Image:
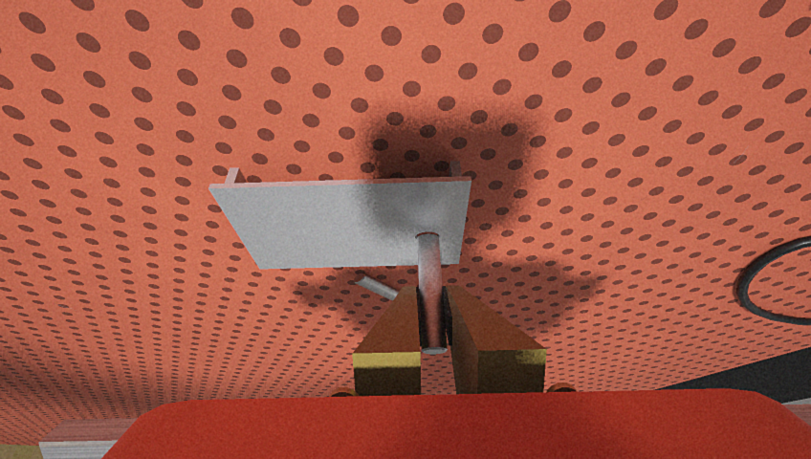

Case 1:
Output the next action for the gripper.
It's lined up and straight, so push it straight in.
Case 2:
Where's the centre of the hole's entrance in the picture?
(427, 236)
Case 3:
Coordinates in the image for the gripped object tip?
(427, 237)
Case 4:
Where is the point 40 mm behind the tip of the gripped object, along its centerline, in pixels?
(434, 349)
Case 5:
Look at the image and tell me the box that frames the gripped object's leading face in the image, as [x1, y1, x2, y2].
[418, 233, 437, 240]
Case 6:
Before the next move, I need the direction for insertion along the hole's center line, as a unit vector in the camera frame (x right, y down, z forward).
[-0.01, -0.81, 0.59]
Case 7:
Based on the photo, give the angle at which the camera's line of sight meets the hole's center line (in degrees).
55°
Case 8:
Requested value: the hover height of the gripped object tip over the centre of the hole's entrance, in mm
0 mm
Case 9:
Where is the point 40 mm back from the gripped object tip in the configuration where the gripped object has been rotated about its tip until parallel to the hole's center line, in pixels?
(434, 349)
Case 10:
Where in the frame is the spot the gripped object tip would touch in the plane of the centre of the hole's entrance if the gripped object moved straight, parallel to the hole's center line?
(427, 236)
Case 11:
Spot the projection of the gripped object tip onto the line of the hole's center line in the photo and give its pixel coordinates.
(427, 237)
